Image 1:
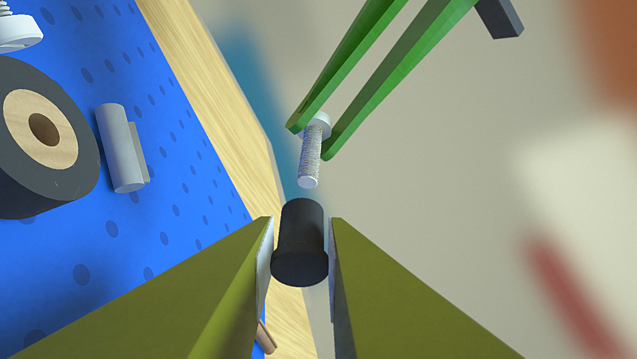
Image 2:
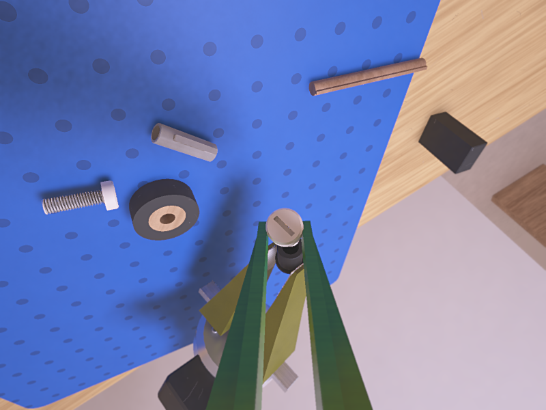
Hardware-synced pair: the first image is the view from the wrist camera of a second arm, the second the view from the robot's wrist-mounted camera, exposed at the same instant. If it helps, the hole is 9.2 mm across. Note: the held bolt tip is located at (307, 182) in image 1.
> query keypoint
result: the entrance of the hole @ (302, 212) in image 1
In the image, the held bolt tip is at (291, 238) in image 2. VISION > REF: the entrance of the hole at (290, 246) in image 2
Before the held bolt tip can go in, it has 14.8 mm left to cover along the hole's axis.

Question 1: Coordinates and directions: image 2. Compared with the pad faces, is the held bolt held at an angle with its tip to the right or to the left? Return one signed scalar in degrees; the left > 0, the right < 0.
-6
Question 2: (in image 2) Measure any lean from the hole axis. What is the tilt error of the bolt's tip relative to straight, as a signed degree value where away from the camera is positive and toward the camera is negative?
+13°
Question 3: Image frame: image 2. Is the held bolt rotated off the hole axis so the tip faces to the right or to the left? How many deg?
right, 6°
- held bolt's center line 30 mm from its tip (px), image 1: (314, 126)
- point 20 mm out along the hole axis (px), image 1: (304, 175)
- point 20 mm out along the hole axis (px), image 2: (291, 232)
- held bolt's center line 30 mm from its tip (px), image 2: (284, 227)
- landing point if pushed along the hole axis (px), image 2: (291, 248)
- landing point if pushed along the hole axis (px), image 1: (305, 210)
